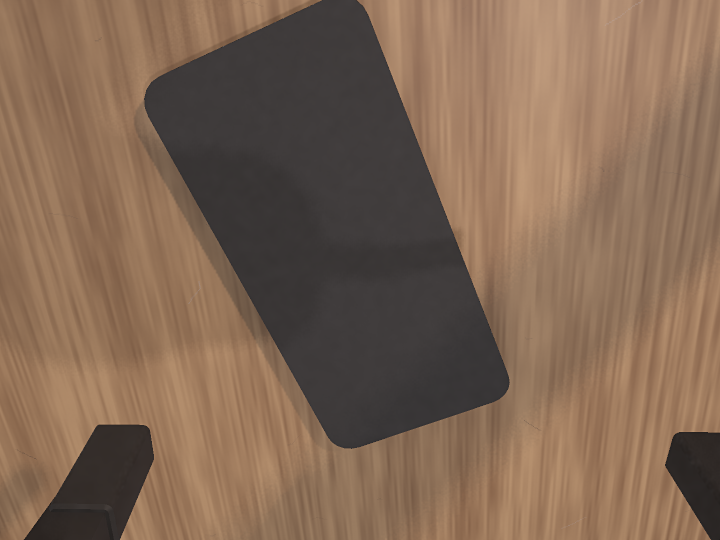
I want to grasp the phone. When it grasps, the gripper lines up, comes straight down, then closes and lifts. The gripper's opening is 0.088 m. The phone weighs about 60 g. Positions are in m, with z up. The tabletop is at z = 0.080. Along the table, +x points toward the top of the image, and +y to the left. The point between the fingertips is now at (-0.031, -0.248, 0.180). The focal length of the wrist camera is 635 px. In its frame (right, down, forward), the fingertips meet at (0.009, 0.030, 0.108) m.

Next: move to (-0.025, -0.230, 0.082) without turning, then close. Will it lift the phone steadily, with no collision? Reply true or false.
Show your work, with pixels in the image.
Open fingertips: (185, 211) and (472, 215)
Their height above the table: 0.002 m
Way in: clear.
The fingers overlap it by 0.006 m from their tips.
Width at the pads: 0.074 m
Once gripped, the pads press on it about 25° from head-on.
Weight: about 60 g
Center of mass: (345, 253), 0.013 m horizontally from the middle of where it's gripped
The pads can hold that.
Answer: true
